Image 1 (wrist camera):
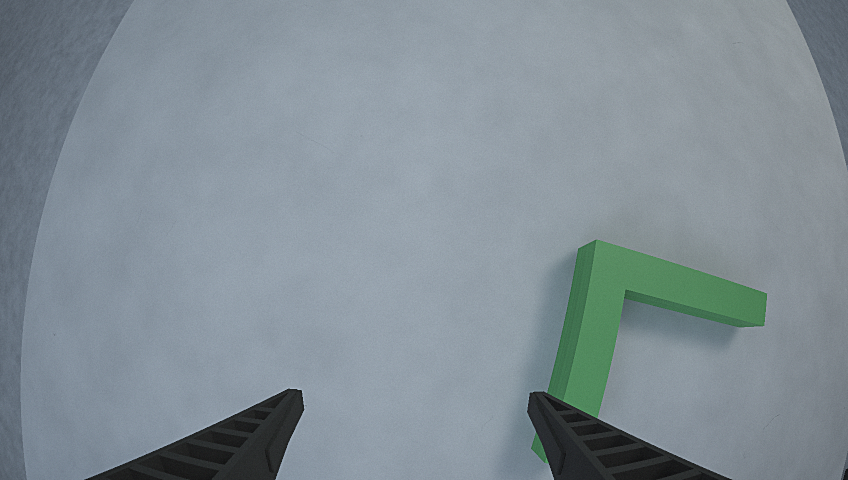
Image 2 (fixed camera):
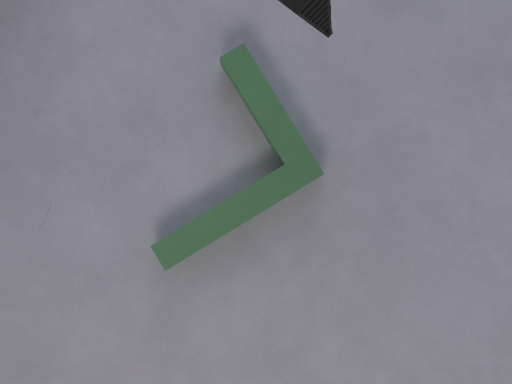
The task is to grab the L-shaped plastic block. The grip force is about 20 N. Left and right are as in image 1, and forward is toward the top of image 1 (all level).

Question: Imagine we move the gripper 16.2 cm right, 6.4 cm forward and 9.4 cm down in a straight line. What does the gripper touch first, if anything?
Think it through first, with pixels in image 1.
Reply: Path of the gripper's tip: (415, 405) to (666, 251)
Height above the table: 10.2 cm to 0.8 cm
After 15.7 cm, a finger hits the L-shaped plastic block at (691, 273).
Answer: The L-shaped plastic block
